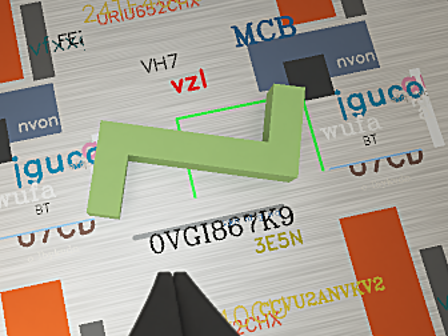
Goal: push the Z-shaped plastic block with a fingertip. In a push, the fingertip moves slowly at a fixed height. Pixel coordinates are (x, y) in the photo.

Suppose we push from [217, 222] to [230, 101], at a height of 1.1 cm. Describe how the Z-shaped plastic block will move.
It slides, and turns counterclockwise by about 30° (seen from above).

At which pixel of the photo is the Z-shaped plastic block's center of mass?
[196, 151]

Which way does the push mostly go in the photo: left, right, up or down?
up
